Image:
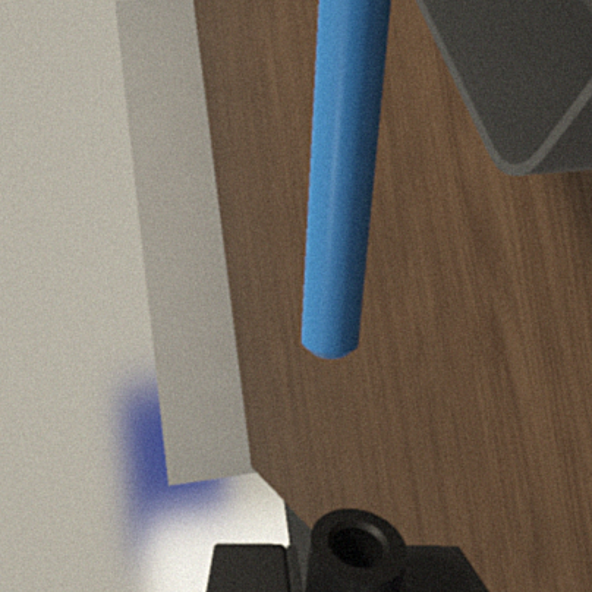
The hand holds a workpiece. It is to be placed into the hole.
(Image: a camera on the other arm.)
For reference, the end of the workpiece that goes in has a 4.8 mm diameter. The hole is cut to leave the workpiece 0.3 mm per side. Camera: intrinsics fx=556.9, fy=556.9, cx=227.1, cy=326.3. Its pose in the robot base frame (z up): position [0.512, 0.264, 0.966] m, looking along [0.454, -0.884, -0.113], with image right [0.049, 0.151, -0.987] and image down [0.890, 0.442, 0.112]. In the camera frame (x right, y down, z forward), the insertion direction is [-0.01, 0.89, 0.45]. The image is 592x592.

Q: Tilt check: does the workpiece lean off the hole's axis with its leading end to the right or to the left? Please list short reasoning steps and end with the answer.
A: Leading end at (329, 351)
20 mm back along its center line: (347, 100)
If it were straight, that would be at (354, 101)
The difference has a component of 8.3 px to the left
At about 14.27 px/mm, that's 8.3 / 14.27 = 0.6 mm
Its back end leans asin(0.6 / 20) = 2° that way, so its leading end points to the right
So: Right
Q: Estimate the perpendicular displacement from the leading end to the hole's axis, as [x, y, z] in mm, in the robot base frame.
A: [0.3, 0.5, -5.2]
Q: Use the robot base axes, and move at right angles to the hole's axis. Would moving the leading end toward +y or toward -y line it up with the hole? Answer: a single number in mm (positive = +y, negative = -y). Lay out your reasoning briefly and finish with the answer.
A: Move to the right ≈ 4.9 mm, along [0.05, 0.41, -0.91]
Move away from the viewer ≈ 1.7 mm, along [0.02, -0.91, -0.41]
y: 4.9 × 0.41 + 1.7 × -0.91 = 0.5 mm
So: +0.5
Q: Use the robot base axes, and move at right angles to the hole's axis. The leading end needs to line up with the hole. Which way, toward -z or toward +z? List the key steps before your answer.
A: Move to the right ≈ 4.9 mm, along [0.05, 0.41, -0.91]
Move away from the viewer ≈ 1.7 mm, along [0.02, -0.91, -0.41]
z: 4.9 × -0.91 + 1.7 × -0.41 = -5.2 mm
So: -z
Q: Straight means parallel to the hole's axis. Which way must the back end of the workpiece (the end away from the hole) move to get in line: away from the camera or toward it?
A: Toward it
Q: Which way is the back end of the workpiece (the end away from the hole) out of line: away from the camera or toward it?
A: Away from the camera
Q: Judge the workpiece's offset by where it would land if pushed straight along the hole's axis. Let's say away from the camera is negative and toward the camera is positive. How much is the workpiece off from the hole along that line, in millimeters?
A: +1.7 mm
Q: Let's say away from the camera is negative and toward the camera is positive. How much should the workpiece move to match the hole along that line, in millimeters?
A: -1.7 mm
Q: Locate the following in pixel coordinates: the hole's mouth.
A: (358, 543)
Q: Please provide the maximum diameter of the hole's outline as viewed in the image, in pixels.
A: 53
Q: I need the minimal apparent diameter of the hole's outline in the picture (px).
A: 38
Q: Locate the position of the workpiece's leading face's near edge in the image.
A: (327, 358)
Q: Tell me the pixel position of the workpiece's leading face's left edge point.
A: (311, 349)
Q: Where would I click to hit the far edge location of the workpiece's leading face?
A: (331, 344)
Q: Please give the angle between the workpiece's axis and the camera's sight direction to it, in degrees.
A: 66
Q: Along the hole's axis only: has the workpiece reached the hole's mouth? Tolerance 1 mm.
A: No
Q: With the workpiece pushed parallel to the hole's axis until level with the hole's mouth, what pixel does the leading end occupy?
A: (309, 545)
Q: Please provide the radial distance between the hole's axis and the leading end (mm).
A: 5.2
